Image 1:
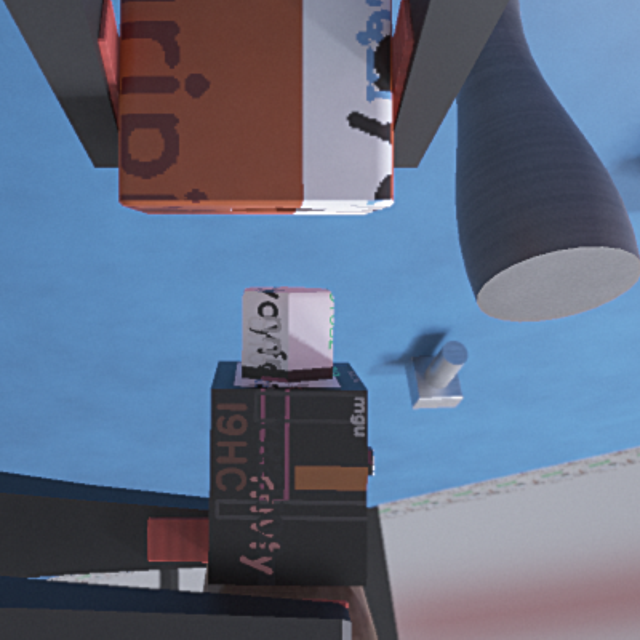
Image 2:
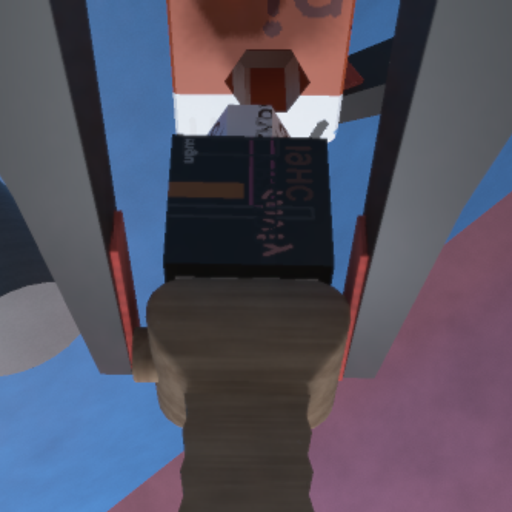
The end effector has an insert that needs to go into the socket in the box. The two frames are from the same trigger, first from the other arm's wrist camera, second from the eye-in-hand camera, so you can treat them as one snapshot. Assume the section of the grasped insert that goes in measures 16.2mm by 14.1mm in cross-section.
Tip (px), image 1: (287, 289)
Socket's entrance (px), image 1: (278, 210)
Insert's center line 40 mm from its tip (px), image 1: (284, 542)
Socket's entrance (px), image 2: (267, 82)
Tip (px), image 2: (248, 133)
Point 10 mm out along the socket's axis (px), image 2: (268, 117)
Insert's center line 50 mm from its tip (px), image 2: (247, 352)
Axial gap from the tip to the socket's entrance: 13 mm
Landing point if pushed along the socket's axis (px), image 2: (248, 88)
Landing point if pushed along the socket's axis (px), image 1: (287, 211)
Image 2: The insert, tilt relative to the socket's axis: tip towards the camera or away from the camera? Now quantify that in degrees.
Away, 1°
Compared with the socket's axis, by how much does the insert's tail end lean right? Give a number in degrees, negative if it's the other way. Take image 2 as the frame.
-1
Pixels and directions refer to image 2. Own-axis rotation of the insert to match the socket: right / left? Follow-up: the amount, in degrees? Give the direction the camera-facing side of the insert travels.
0°
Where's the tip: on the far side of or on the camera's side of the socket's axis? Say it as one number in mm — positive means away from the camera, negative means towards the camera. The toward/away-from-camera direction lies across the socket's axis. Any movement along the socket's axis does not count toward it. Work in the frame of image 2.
1
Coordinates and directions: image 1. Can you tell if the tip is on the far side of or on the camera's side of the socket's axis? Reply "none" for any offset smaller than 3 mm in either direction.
Far side
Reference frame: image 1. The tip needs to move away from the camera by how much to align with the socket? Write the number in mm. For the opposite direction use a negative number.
-4
